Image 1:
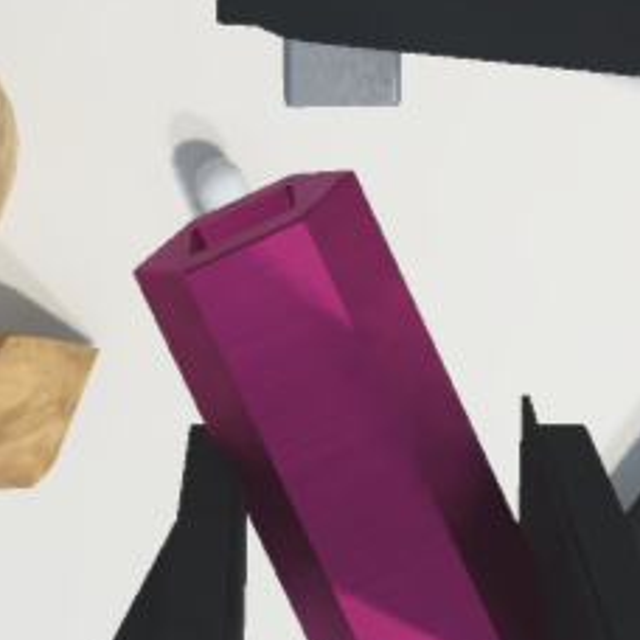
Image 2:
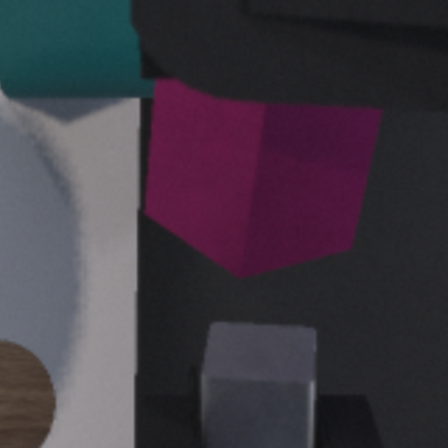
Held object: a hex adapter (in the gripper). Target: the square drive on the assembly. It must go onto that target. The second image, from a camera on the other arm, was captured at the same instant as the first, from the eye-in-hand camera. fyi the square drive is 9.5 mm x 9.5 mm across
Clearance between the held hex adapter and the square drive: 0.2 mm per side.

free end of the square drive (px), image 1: (339,91)
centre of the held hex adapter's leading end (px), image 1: (241,218)
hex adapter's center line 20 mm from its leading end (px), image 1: (338,424)
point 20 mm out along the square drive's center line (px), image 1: (339,314)
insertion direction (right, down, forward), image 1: [-0.01, -0.98, -0.18]
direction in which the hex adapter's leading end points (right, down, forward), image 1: [-0.42, -0.91, -0.06]
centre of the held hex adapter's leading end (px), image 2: (254,188)
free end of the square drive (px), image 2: (260,351)
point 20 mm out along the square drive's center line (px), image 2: (264,138)
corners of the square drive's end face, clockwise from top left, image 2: (210,321), (316,327), (314,383), (201,377)
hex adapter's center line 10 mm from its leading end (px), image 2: (265,111)
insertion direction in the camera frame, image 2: [0.01, 0.96, 0.29]
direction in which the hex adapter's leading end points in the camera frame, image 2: [-0.05, 0.75, 0.66]
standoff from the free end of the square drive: 11.7 mm
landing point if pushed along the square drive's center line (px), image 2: (252,304)
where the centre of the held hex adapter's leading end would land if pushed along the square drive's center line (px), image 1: (240,88)

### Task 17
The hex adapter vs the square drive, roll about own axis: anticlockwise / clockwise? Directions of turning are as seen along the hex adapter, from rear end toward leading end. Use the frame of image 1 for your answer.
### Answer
clockwise

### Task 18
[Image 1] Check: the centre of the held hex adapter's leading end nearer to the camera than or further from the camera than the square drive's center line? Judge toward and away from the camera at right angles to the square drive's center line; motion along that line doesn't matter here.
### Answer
further

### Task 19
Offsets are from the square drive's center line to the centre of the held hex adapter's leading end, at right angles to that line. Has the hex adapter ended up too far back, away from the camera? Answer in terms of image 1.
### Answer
Yes

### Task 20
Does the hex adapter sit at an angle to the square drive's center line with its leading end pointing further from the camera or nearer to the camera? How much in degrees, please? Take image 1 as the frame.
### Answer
6° further

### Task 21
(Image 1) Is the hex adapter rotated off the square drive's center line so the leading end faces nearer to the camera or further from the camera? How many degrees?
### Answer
6° further

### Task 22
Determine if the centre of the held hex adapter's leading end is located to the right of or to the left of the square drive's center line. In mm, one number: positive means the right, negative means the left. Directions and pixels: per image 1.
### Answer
-8.4
